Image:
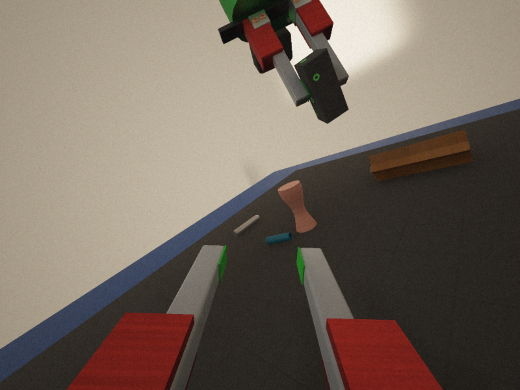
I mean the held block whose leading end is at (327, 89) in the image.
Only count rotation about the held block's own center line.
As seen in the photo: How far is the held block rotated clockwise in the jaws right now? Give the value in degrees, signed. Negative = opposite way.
-9.7

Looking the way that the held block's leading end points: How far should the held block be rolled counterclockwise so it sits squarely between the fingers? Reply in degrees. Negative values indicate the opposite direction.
9.7

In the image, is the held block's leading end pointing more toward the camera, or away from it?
toward

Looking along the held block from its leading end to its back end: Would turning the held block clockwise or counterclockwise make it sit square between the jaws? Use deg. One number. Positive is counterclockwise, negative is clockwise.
-9.7
